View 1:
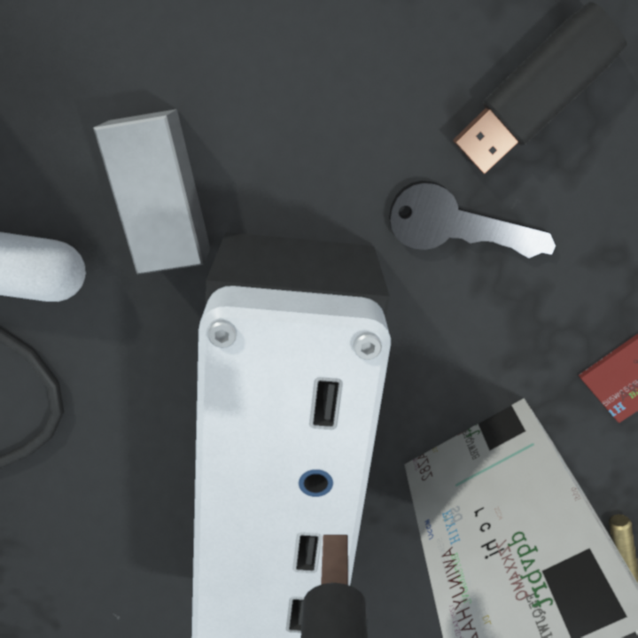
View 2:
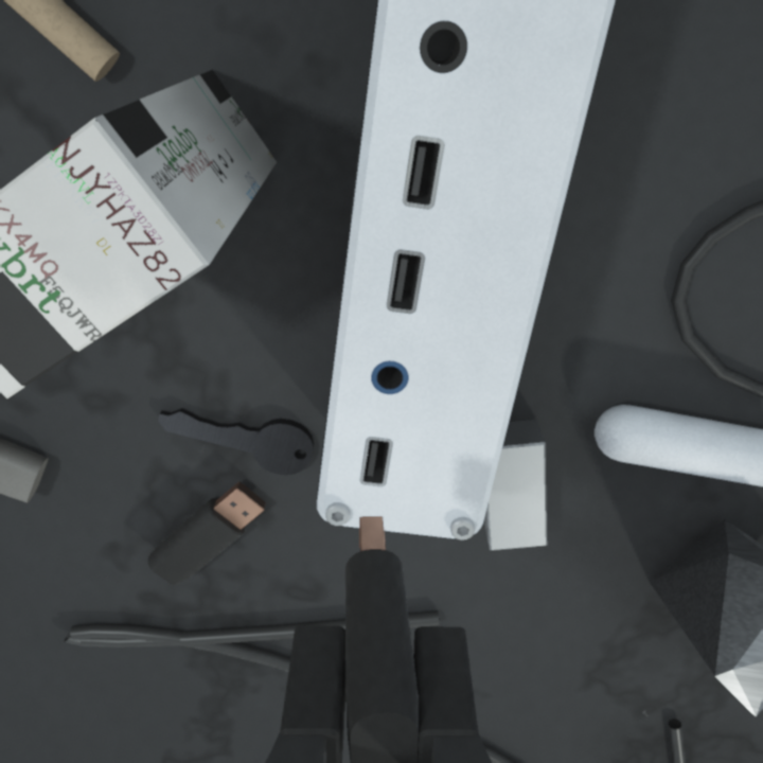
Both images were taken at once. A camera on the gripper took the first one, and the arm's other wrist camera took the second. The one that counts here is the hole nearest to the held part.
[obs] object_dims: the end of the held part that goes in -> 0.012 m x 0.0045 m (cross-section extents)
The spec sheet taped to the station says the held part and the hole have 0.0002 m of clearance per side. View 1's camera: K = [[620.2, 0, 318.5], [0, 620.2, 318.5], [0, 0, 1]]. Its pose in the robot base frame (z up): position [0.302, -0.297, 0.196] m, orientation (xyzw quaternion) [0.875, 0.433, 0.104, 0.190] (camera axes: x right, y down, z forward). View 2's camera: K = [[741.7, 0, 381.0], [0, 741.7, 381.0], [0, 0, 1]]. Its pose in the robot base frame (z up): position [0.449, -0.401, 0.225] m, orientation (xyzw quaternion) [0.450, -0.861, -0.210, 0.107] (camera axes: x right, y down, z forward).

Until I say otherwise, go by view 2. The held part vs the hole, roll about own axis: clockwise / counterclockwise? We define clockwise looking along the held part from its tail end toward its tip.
counterclockwise
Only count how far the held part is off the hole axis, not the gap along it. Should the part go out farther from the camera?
Yes
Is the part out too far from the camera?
No
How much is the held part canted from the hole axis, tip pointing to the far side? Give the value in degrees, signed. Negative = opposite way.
1
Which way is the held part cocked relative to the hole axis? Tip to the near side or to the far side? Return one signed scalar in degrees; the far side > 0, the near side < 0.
1
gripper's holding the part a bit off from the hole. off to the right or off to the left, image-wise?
to the left
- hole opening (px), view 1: x=325, y=403
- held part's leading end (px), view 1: x=336, y=557
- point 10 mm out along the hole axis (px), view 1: x=327, y=428
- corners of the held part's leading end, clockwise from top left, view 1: x=322, y=533, x=348, y=533, x=348, y=581, x=324, y=581
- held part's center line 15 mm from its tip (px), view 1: x=334, y=631
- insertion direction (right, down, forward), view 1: [-0.02, -0.42, 0.91]
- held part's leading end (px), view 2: x=371, y=540
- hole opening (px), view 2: x=376, y=462
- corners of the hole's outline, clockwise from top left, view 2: x=369, y=439, x=390, y=441, x=382, y=484, x=362, y=481
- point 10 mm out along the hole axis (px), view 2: x=375, y=486
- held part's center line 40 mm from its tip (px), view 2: x=382, y=715
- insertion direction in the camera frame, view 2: [0.00, -0.46, 0.89]
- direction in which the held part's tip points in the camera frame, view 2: [-0.05, -0.44, 0.90]
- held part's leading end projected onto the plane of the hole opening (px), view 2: x=373, y=434
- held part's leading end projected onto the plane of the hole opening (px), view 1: x=329, y=431
